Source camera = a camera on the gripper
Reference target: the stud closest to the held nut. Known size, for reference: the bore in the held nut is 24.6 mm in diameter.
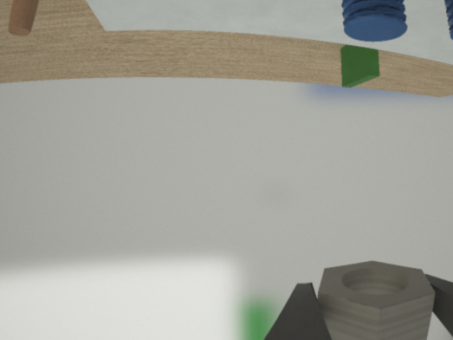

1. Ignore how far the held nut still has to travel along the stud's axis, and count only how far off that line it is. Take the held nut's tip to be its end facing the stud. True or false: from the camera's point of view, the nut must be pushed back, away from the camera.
True
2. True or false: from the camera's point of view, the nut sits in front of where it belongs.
True
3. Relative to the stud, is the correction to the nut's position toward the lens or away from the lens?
Away from the lens
